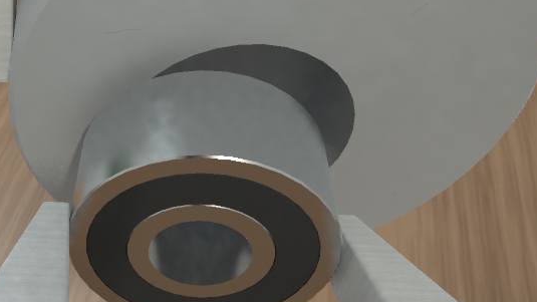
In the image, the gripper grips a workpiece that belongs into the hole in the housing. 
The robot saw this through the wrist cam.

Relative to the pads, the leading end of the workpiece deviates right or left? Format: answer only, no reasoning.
Right

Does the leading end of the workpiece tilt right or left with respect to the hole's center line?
Right
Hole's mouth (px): (232, 138)
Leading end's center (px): (199, 168)
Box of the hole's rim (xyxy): [116, 44, 354, 210]
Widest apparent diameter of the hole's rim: 240 px
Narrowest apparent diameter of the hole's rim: 162 px
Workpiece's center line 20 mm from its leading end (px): (199, 247)
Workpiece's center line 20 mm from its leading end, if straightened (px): (212, 252)
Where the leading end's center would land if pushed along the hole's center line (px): (195, 139)
